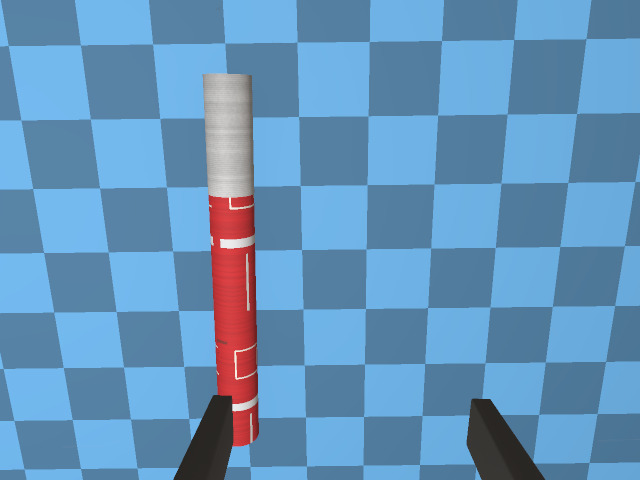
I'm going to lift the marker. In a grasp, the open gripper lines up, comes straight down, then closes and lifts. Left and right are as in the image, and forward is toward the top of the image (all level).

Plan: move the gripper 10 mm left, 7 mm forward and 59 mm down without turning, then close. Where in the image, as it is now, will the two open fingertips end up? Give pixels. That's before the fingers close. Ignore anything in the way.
(230, 307) and (396, 309)

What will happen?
A finger hits the marker on the way in.
